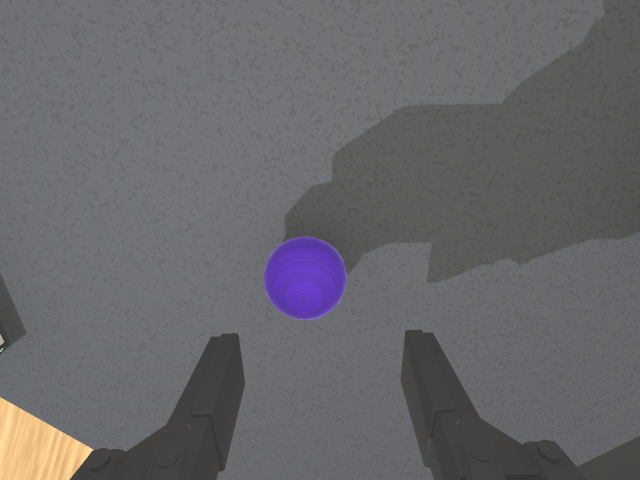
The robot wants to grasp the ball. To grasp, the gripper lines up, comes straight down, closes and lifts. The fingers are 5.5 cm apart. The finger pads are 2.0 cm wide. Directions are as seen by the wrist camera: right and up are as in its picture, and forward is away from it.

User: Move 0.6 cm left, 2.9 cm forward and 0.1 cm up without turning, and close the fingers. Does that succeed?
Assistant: No.
